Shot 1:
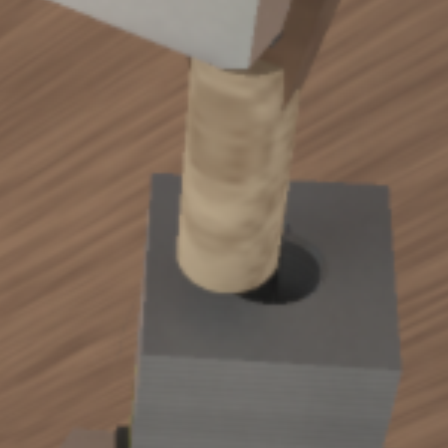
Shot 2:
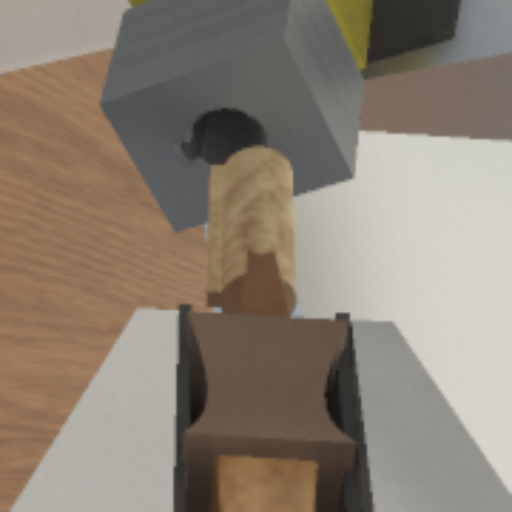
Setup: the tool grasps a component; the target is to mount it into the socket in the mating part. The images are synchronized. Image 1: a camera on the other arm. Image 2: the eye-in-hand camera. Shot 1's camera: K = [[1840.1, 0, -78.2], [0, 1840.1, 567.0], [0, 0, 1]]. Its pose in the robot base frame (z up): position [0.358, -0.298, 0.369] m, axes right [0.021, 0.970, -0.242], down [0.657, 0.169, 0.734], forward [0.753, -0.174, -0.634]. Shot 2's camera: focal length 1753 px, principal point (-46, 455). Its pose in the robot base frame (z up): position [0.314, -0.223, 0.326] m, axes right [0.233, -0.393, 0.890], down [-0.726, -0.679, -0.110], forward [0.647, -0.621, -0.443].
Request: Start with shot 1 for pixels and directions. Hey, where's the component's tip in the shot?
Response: (227, 257)
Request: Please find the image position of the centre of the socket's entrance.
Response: (270, 266)
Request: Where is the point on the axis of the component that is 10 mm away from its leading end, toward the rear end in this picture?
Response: (241, 117)
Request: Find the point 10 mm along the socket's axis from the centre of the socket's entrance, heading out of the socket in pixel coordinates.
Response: (293, 117)
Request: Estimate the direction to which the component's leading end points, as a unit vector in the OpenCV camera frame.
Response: [0.06, 0.56, 0.82]
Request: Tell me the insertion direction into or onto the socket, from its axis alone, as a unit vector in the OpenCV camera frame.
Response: [0.03, 0.64, 0.77]
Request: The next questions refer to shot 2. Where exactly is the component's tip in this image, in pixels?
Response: (256, 174)
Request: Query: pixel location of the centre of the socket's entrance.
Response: (226, 141)
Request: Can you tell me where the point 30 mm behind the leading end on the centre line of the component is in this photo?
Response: (259, 451)
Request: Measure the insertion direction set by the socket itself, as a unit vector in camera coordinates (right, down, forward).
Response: [0.21, -0.72, 0.66]
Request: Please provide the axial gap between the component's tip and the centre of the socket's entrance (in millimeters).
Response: 1.8 mm
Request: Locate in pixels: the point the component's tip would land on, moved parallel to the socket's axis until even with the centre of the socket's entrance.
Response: (259, 159)
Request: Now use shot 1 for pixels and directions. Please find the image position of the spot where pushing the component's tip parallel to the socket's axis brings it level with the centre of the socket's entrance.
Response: (223, 283)
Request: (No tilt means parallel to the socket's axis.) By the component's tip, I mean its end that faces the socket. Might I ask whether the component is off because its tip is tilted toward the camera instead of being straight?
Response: No
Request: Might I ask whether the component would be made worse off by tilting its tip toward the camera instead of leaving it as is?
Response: No
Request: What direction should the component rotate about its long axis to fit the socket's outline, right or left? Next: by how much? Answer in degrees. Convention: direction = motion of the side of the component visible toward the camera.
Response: Right, 29.0 degrees
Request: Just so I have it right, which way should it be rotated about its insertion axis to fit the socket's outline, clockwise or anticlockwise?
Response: Anticlockwise
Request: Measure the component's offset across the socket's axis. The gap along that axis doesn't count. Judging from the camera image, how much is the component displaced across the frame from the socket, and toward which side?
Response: 2.4 mm toward the left
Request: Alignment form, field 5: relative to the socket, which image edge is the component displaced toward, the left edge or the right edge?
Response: Left edge
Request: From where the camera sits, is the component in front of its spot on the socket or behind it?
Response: in front
